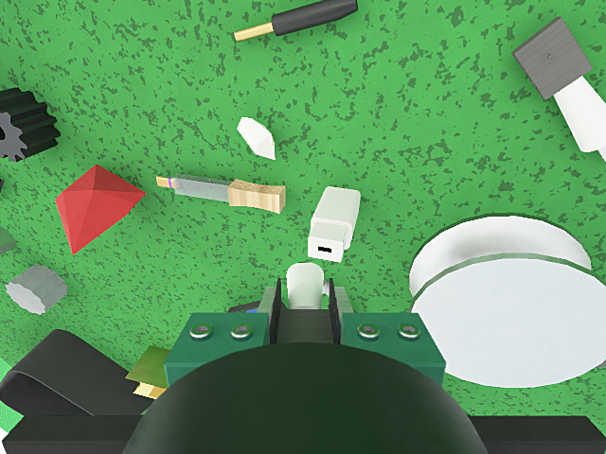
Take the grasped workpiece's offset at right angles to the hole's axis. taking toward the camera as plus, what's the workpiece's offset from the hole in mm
-3.5 mm

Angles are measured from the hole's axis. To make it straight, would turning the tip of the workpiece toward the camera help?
Yes

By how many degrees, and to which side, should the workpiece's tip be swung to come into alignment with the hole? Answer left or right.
10 degrees, right

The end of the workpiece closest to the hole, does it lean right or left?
It leans left.

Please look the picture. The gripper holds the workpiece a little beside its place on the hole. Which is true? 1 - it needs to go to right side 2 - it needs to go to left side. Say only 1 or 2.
1
